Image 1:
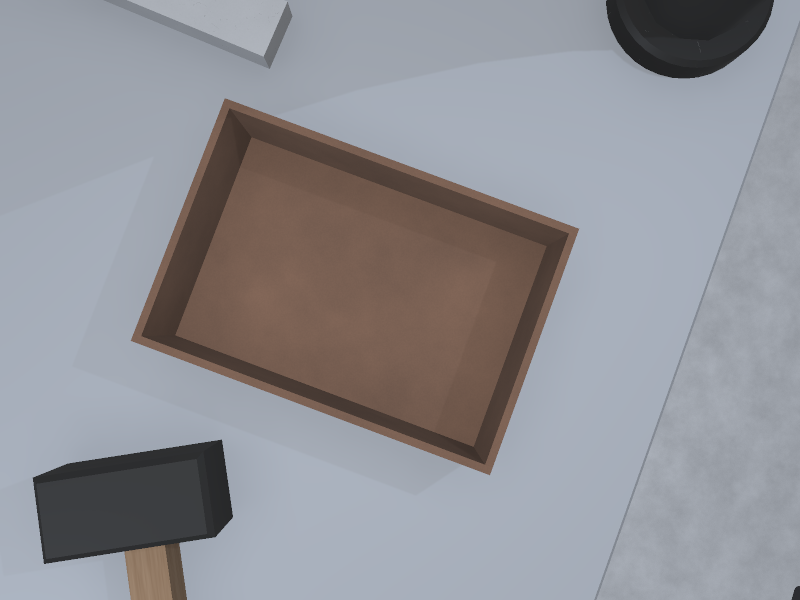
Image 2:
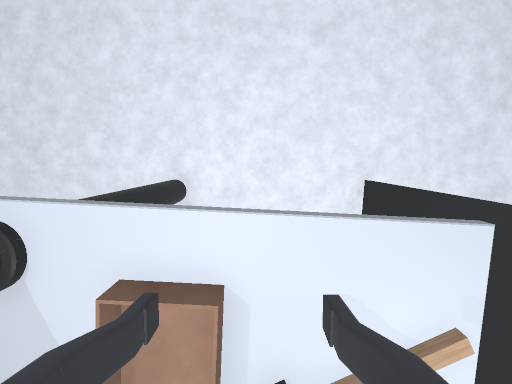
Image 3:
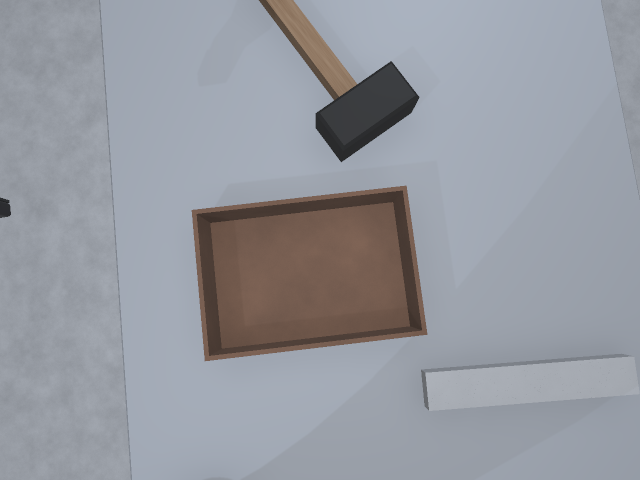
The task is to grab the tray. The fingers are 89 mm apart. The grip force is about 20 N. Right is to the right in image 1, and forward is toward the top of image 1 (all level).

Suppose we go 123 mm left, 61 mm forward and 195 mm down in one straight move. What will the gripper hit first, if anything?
Nothing
